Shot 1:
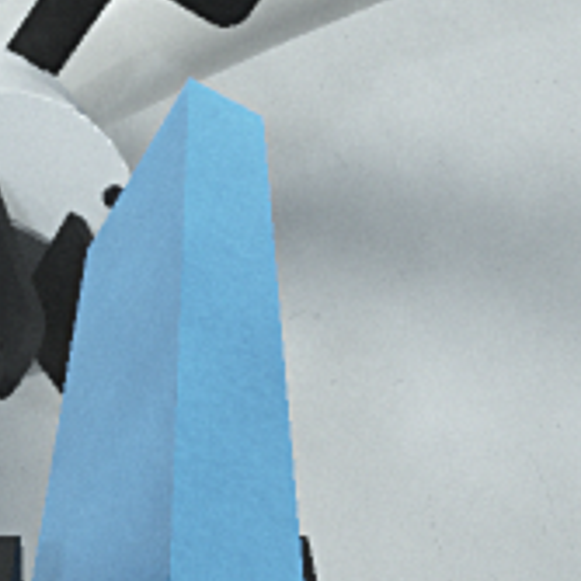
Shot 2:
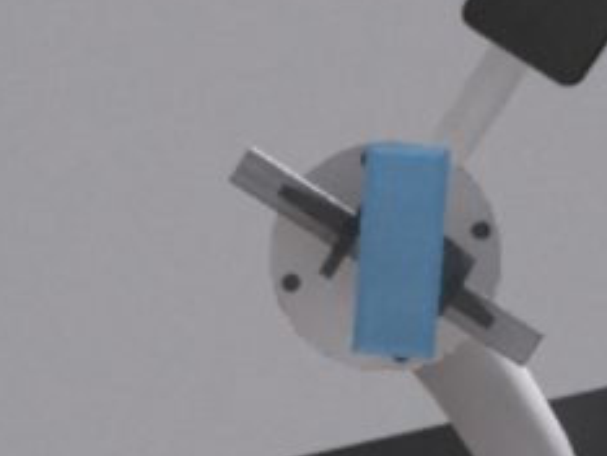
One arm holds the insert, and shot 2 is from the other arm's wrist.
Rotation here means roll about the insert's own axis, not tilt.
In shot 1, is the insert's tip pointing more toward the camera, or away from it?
away

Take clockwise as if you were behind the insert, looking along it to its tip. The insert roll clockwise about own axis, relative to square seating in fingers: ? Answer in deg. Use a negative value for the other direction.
29

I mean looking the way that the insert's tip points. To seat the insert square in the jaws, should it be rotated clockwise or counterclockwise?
counterclockwise

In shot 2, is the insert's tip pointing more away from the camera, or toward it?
toward

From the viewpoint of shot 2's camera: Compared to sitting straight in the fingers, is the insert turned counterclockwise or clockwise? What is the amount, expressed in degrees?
counterclockwise, 29 deg

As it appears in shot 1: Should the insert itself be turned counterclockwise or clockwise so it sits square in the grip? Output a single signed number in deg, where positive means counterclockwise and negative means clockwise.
29
